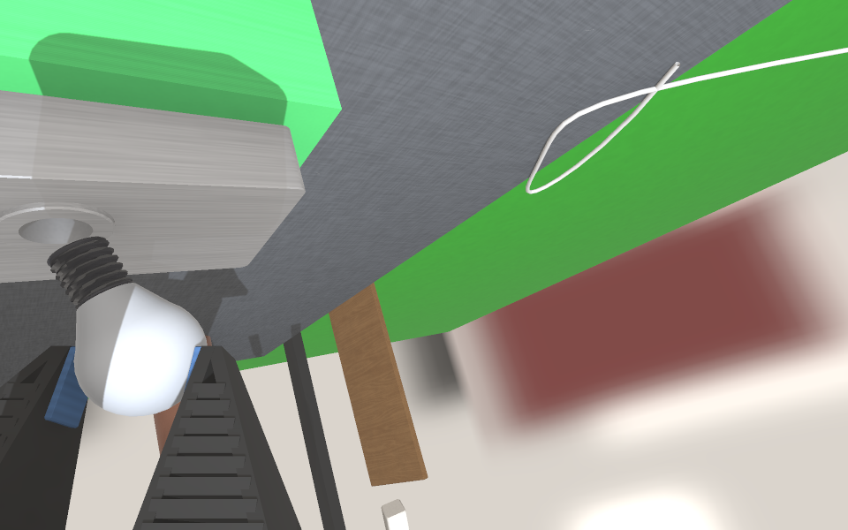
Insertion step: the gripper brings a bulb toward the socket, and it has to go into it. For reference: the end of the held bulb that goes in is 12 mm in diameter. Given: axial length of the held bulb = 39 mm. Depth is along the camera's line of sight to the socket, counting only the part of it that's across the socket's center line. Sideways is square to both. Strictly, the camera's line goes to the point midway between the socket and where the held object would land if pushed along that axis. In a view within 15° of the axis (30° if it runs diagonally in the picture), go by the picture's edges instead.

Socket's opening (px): [57, 231]
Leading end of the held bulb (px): [76, 250]
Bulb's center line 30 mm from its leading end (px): [153, 369]
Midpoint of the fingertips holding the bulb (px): [146, 352]
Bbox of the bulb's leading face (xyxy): [46, 235, 105, 264]
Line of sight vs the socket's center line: 65 degrees
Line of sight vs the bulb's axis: 71 degrees
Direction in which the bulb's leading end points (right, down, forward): [-0.54, -0.84, -0.01]
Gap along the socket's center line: 5 mm
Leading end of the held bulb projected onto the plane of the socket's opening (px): [74, 228]
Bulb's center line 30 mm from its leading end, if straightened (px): [92, 390]

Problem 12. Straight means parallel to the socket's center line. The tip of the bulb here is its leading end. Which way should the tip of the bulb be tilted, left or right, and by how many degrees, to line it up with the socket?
Right, 21 degrees

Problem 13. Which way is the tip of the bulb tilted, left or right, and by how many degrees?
Left, 21 degrees

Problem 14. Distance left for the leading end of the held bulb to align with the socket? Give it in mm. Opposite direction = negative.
3

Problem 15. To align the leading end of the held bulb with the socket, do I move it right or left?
Left

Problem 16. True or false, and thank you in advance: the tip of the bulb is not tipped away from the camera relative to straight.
True

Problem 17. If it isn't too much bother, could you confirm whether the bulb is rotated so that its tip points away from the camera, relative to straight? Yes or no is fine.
No
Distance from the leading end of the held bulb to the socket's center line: 3 mm
